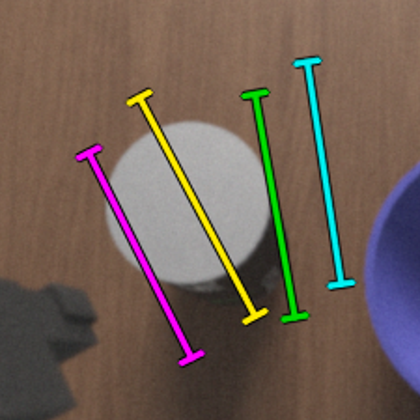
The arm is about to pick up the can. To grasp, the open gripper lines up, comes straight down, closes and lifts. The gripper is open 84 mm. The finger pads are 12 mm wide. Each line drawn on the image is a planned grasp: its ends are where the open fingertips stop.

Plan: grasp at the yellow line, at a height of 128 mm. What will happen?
It's held firmly, and lifts cleanly.
